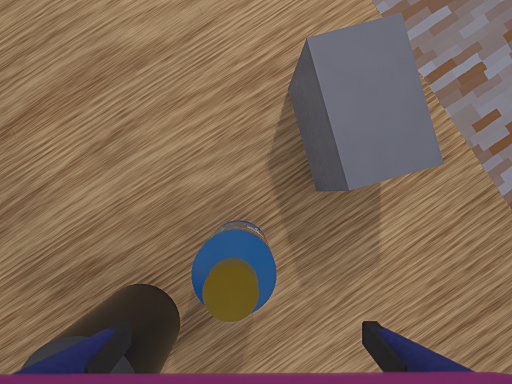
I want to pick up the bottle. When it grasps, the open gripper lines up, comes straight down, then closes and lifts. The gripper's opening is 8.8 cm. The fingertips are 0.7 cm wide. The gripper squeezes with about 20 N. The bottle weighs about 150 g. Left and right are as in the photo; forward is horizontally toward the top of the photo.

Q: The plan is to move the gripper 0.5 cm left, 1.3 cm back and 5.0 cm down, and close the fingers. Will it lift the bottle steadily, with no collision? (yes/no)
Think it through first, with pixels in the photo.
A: Open fingertips: (158, 315) and (320, 315)
Their height above the table: 10.2 cm
Way in: clear.
The fingers overlap it by 1.6 cm from their tips.
They only catch its edge, so the first finger pushes it aside.
Answer: no

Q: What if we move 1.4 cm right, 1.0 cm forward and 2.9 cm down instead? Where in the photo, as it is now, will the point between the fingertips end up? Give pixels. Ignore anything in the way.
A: (277, 283)

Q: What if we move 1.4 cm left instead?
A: (211, 333)

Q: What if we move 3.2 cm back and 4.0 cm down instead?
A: (248, 359)

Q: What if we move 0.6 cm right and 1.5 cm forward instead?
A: (263, 293)

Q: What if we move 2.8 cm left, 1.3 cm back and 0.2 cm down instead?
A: (176, 363)

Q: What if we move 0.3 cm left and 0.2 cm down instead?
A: (240, 330)
